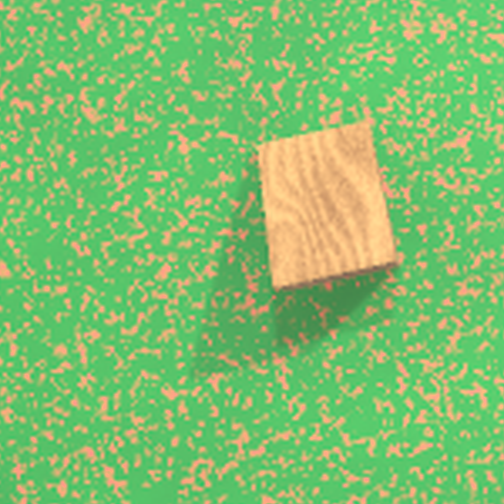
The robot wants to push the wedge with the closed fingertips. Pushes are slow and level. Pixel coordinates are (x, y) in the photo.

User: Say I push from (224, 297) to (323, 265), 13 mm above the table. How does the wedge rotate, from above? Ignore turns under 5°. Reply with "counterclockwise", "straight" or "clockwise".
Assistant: counterclockwise
